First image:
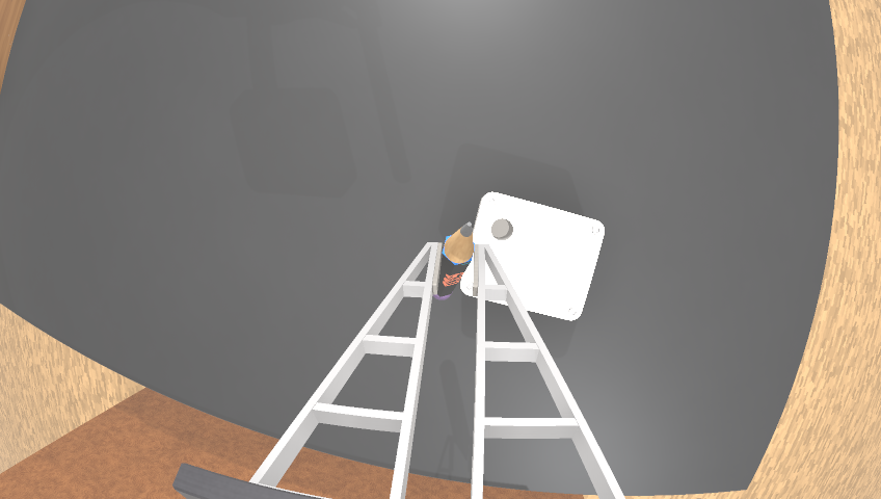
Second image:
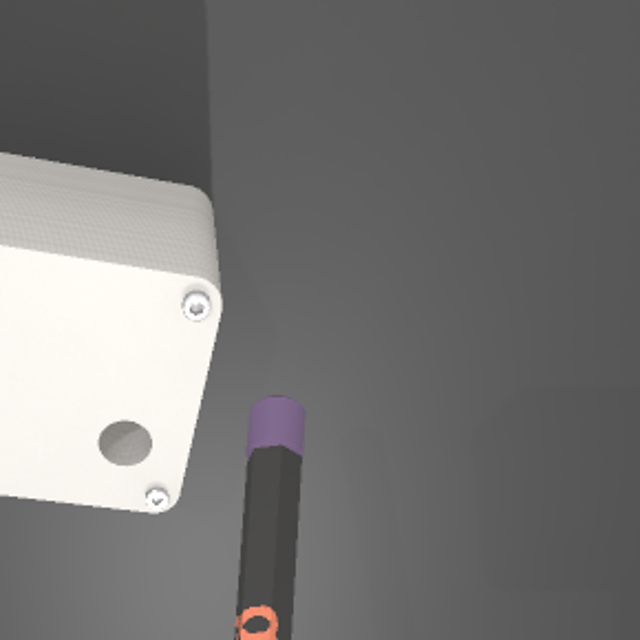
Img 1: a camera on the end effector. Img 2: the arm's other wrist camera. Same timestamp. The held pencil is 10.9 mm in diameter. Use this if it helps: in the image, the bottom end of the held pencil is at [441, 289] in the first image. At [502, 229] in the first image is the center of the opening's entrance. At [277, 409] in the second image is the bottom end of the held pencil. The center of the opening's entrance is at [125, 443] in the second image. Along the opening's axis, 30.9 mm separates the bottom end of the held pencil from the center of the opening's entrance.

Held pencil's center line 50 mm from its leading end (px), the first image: [449, 270]
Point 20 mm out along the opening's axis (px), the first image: [505, 231]
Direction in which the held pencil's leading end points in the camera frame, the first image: [-0.06, 0.25, 0.97]
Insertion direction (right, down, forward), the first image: [0.07, -0.10, 0.99]
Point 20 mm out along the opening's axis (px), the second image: [125, 501]
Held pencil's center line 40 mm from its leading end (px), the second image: [264, 604]
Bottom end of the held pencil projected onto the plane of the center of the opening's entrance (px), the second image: [264, 316]
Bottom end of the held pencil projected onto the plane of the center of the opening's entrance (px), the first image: [445, 279]
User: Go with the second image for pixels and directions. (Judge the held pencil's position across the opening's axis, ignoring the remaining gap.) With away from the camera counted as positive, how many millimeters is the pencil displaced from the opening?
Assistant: -28.8 mm
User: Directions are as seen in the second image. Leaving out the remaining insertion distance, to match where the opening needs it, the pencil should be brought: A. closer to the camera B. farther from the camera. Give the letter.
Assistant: B
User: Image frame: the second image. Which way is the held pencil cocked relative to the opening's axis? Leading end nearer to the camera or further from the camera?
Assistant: Nearer
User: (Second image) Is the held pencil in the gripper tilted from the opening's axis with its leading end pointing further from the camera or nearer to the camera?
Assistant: Nearer
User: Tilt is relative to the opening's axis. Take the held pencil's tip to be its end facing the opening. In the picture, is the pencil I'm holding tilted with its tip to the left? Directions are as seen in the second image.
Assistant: No
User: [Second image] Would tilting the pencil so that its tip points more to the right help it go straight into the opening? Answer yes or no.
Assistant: no
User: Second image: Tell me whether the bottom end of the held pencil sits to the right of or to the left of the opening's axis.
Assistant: Right
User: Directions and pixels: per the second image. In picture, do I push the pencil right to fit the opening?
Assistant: No
